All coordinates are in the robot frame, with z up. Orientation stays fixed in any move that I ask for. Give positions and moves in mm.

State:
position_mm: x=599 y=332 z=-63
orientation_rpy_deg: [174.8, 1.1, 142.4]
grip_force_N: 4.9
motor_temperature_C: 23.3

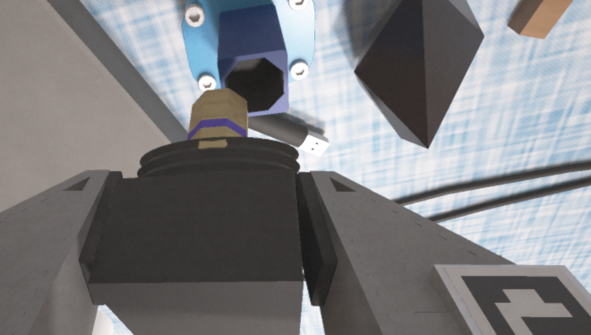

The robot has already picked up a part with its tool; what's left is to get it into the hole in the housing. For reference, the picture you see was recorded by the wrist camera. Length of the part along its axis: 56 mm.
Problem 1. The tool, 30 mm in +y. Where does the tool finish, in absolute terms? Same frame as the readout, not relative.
x=599 y=362 z=-63

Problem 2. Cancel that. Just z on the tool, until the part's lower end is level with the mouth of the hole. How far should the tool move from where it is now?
x=0 y=0 z=-11
